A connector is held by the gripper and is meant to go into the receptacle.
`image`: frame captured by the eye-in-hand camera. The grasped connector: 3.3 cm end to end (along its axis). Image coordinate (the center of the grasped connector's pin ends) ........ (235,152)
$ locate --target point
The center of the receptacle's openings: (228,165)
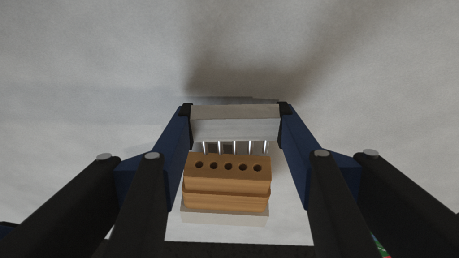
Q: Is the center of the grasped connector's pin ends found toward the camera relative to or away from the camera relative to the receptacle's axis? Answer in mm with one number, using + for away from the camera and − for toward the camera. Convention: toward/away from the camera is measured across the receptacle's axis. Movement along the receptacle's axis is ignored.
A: 5

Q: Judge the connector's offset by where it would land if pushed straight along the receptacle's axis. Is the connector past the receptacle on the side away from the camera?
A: Yes

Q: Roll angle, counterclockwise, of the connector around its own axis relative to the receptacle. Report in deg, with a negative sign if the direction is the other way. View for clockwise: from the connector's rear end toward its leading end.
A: 3

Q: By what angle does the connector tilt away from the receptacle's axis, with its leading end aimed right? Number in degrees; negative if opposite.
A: 4

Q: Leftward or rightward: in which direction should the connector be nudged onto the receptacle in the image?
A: Leftward

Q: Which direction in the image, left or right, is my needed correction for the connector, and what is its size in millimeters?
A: Left, 3 mm
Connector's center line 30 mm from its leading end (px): (235,115)
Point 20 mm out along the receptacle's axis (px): (229,145)
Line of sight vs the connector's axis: 35°
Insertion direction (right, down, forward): [-0.05, 0.59, 0.81]
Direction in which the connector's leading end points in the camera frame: [0.02, 0.63, 0.78]
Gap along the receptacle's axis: 6 mm
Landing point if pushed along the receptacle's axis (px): (234,158)
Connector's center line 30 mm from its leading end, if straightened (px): (239,118)
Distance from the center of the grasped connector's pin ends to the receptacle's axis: 6 mm
